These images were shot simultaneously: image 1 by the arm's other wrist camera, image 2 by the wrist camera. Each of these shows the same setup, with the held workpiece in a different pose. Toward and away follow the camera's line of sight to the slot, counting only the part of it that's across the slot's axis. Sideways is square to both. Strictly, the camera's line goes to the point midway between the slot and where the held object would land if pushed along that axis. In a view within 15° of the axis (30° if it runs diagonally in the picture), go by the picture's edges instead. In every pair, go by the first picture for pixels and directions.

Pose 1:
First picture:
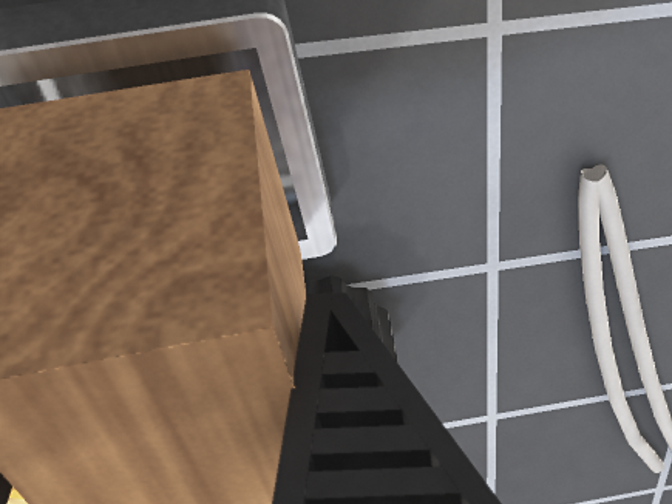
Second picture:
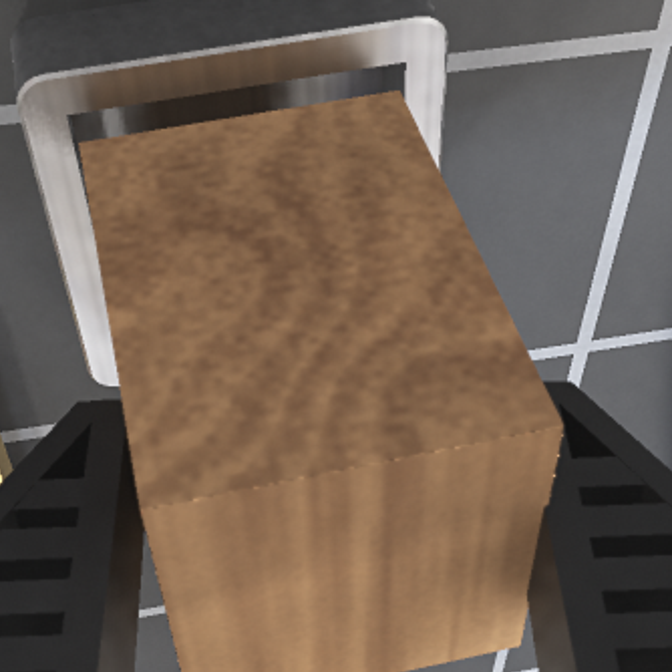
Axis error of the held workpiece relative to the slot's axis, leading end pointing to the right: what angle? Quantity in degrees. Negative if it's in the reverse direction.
0
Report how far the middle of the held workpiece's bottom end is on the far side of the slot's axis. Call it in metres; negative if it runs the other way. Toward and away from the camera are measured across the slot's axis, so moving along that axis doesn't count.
0.000
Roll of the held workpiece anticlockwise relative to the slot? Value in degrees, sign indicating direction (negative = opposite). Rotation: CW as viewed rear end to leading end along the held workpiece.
0
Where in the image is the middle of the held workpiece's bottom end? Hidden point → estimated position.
[164, 187]
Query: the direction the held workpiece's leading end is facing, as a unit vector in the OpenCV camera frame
[-0.22, -0.75, 0.62]

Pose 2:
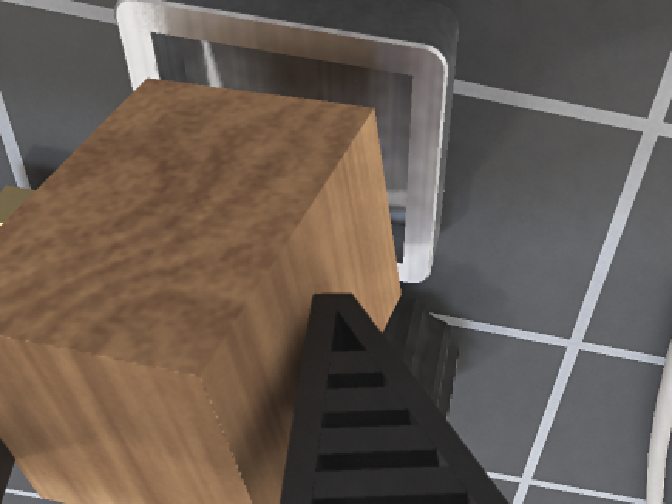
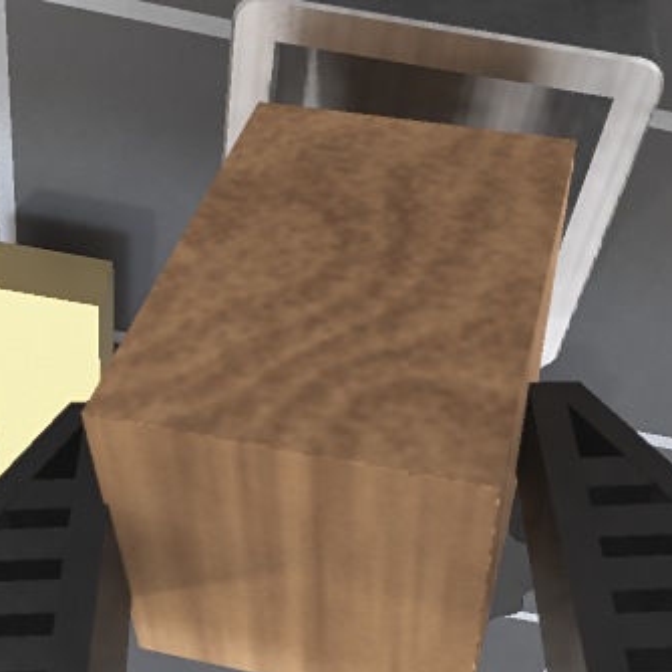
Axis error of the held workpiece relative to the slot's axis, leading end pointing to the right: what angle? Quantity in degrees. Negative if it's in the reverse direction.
9
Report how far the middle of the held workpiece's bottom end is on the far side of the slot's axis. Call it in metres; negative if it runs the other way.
0.002
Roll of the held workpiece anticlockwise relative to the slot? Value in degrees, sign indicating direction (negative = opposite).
9
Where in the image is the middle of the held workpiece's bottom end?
[283, 193]
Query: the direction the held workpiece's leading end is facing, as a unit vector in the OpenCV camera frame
[0.26, -0.72, 0.64]

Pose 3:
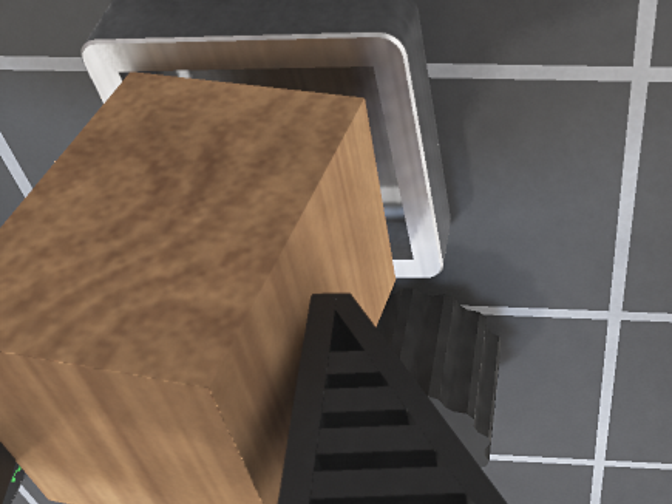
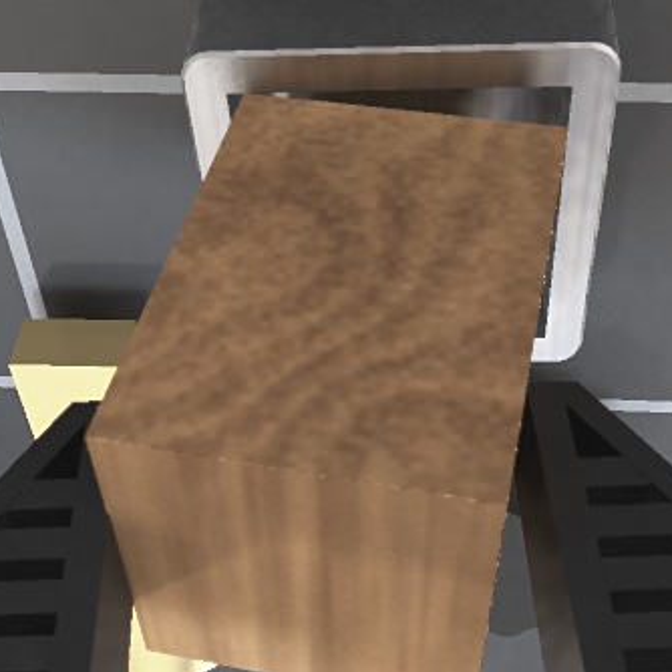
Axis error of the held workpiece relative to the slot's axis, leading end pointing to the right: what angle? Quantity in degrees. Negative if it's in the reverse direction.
8
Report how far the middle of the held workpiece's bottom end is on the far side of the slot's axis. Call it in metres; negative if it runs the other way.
0.000
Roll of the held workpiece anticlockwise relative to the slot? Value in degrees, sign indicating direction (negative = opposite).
-3
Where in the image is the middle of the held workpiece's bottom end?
[273, 183]
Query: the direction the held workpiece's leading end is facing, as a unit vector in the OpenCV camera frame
[0.23, -0.77, 0.60]

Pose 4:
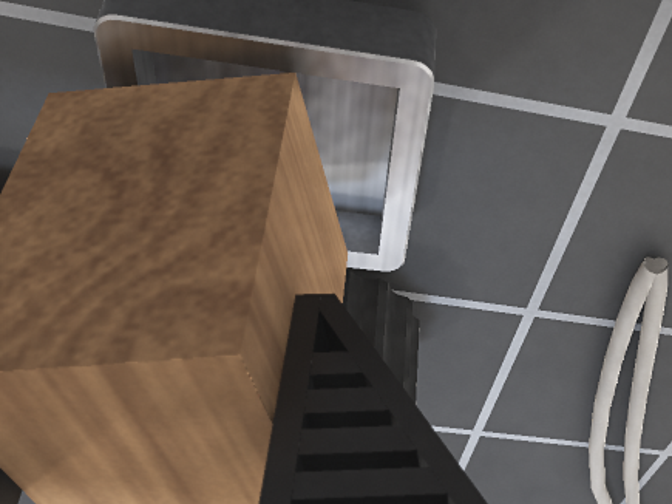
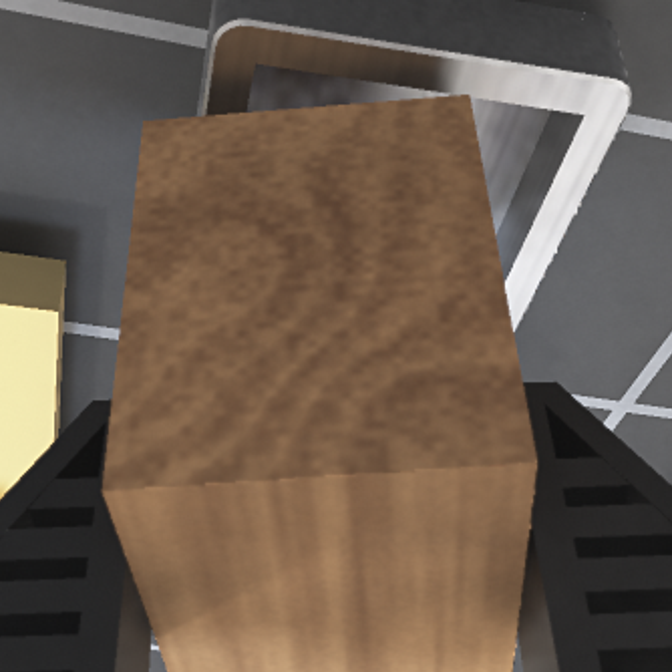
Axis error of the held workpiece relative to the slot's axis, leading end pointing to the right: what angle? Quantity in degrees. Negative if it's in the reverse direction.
1
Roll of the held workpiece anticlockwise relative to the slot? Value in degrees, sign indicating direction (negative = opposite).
15
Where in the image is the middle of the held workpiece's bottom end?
[212, 180]
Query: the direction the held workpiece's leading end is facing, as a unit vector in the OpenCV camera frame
[-0.02, -0.79, 0.62]
